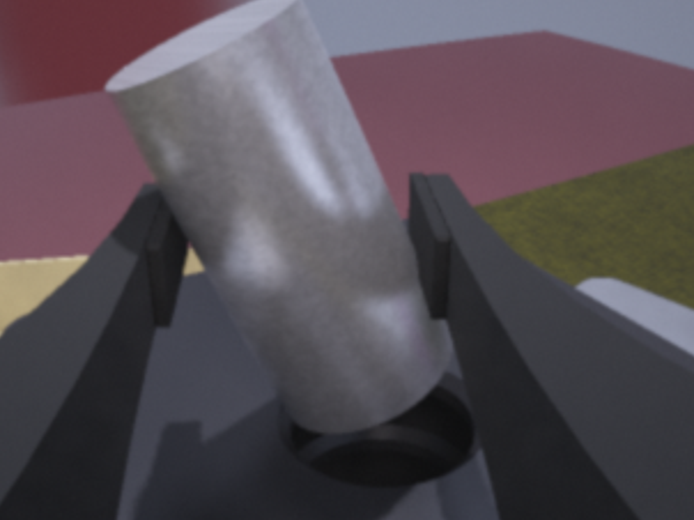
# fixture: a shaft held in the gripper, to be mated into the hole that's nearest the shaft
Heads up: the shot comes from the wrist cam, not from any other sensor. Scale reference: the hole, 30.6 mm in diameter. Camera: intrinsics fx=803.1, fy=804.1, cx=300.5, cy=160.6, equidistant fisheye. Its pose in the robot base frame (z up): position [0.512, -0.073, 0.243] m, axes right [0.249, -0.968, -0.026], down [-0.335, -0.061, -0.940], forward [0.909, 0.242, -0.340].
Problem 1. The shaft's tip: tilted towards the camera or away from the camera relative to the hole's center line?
away

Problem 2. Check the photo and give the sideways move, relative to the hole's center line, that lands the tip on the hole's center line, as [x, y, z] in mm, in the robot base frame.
[-2.6, -3.3, 0.0]

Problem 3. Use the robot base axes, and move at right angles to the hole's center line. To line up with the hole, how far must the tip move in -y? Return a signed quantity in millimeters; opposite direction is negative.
3

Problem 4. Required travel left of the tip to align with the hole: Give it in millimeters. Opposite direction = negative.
-3

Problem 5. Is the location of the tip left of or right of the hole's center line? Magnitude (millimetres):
3 mm left

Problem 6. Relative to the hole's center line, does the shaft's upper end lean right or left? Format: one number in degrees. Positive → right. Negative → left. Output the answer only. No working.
-23

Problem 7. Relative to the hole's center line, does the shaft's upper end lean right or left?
left

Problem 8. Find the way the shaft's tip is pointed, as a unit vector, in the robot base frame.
[0.11, -0.37, -0.92]

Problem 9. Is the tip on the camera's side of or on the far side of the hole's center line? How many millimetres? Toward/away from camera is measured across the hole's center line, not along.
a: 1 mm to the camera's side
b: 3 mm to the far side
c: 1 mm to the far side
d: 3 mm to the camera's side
b

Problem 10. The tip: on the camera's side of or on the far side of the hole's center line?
far side

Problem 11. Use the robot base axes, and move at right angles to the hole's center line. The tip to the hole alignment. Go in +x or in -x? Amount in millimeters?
3 mm -x
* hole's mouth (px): (383, 416)
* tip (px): (366, 368)
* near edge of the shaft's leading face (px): (366, 428)
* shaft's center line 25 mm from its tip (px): (303, 243)
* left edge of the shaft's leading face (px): (285, 392)
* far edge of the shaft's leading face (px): (367, 318)
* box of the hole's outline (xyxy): [289, 364, 476, 478]
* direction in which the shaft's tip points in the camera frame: [0.41, 0.85, 0.32]
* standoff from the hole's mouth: 7 mm
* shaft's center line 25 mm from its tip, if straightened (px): (368, 228)
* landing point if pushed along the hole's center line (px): (366, 404)
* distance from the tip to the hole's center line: 4 mm
